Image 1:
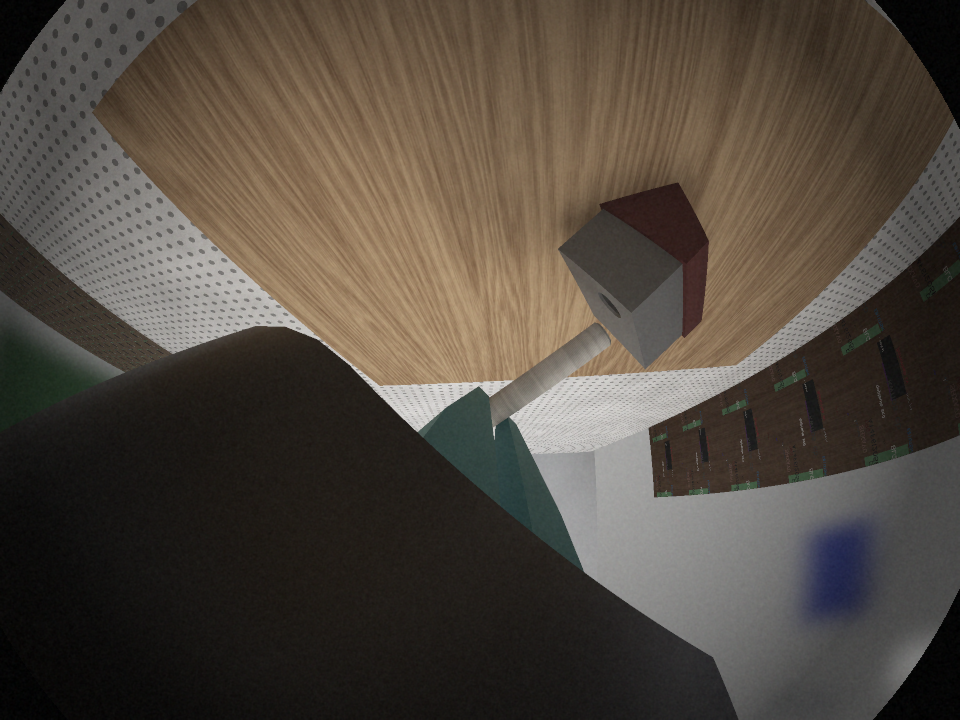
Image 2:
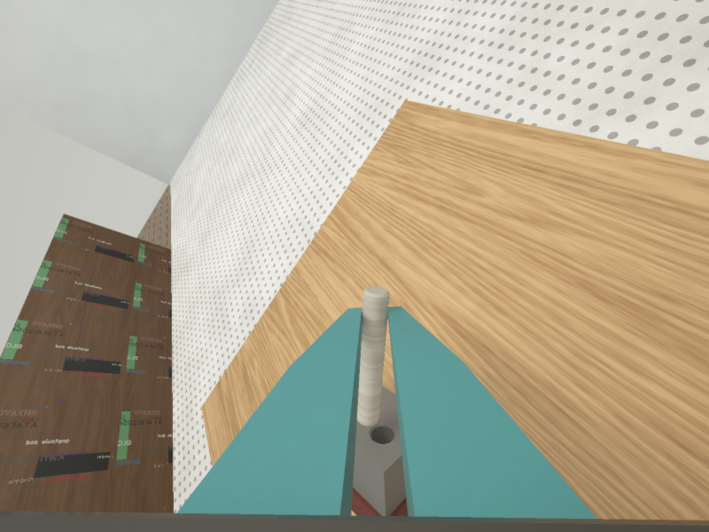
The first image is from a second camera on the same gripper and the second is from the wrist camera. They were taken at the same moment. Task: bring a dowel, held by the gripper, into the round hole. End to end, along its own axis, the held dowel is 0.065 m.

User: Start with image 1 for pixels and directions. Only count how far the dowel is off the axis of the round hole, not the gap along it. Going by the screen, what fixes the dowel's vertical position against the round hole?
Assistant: Bring it higher

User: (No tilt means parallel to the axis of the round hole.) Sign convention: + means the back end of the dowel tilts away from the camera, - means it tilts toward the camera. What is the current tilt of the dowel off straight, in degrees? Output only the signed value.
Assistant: -3.5

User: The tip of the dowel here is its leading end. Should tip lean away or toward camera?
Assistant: toward

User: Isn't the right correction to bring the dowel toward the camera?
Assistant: Yes

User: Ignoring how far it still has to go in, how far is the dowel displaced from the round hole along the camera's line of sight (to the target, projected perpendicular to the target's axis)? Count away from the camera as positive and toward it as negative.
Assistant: +2.1 mm

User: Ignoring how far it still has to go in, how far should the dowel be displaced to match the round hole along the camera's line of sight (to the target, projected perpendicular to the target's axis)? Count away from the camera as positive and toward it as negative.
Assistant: -2.1 mm

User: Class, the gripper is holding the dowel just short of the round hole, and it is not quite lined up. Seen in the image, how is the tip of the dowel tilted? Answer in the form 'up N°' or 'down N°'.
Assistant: down 5.2°
